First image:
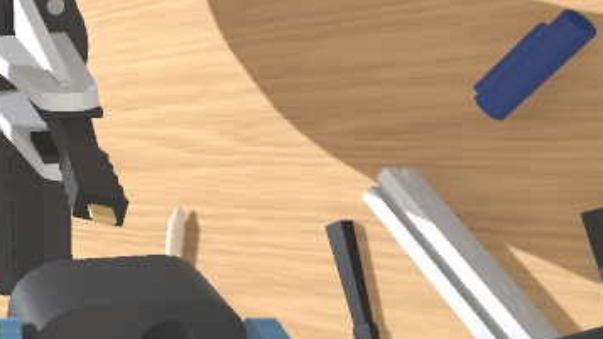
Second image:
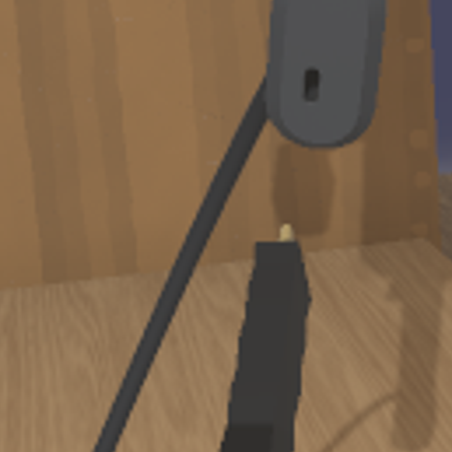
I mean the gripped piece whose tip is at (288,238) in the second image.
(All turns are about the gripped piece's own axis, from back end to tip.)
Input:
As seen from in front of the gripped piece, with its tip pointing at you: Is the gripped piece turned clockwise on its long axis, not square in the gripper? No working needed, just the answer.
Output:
yes

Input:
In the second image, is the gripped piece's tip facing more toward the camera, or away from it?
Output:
away

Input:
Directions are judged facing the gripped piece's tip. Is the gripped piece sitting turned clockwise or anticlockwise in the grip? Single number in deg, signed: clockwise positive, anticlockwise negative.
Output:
15
